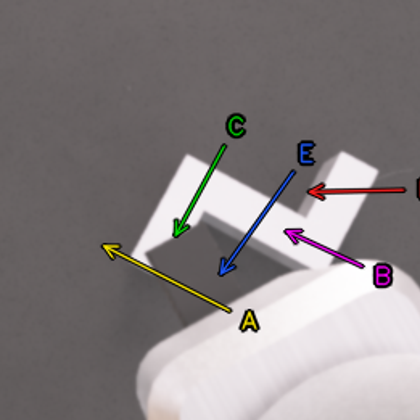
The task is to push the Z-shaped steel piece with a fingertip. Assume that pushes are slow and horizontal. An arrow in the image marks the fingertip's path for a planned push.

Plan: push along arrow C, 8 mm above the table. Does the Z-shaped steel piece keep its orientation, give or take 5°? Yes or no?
No
